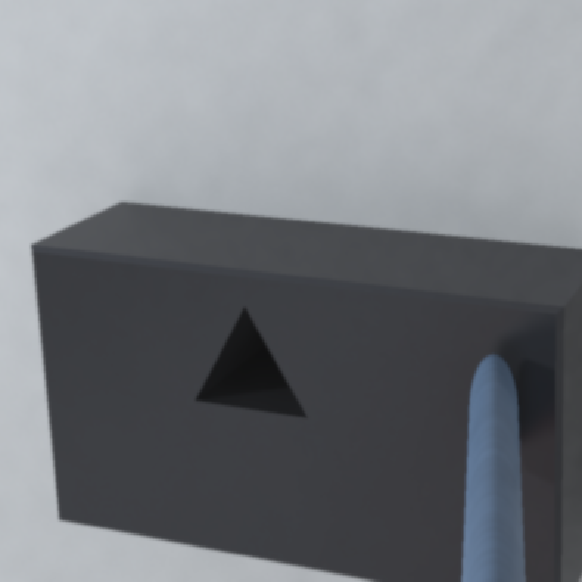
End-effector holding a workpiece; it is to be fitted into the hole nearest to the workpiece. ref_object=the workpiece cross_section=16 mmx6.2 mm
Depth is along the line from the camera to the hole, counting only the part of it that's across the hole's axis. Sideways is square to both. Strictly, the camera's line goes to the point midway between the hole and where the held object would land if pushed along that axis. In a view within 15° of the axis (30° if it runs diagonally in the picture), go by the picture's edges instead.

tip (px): (493, 412)
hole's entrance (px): (496, 411)
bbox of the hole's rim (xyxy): [473, 355, 519, 466]
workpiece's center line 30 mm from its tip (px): (493, 530)
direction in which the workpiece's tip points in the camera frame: [0.00, -0.23, 0.97]
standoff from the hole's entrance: 3.2 mm
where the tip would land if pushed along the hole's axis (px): (501, 402)
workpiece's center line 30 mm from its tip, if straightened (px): (405, 529)
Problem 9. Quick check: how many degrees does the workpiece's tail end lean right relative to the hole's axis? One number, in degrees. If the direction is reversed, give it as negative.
15
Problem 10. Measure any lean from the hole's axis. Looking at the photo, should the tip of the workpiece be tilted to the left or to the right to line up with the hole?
To the right.
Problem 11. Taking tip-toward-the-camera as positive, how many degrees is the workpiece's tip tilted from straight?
-12 degrees
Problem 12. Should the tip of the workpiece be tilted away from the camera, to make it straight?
No
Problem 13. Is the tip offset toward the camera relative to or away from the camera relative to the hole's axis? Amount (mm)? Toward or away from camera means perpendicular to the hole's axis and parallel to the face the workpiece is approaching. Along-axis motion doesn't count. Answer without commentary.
toward, 1.6 mm
